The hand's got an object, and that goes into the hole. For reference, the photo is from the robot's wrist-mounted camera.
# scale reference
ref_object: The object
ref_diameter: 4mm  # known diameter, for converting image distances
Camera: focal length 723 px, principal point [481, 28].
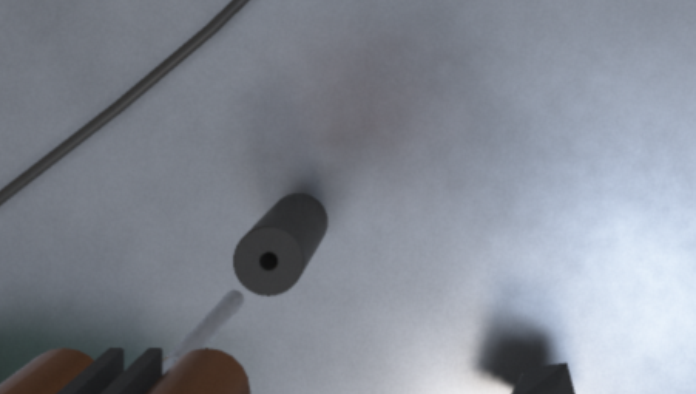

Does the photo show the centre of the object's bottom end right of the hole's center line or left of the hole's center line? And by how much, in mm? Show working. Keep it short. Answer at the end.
Leading end at [235, 299], hole at [268, 261]
Gap along the axis ≈ 21.7 mm
Pushed straight in, it lands at [263, 263]
Its miss has a component of 5.4 px left
Scale that way ≈ 4.44 px/mm
Offset = 5.4 / 4.44 = 1.2 mm
Answer: Left, 1.2 mm

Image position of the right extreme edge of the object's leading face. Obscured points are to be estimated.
[245, 299]

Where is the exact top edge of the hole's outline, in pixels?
[268, 252]

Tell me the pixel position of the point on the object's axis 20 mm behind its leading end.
[195, 343]

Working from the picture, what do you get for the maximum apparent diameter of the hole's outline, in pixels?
19 px

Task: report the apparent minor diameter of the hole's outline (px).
18 px

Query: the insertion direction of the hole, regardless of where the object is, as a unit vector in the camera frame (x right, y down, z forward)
[-0.05, 0.00, 1.00]

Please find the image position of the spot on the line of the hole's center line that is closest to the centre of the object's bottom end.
[241, 296]
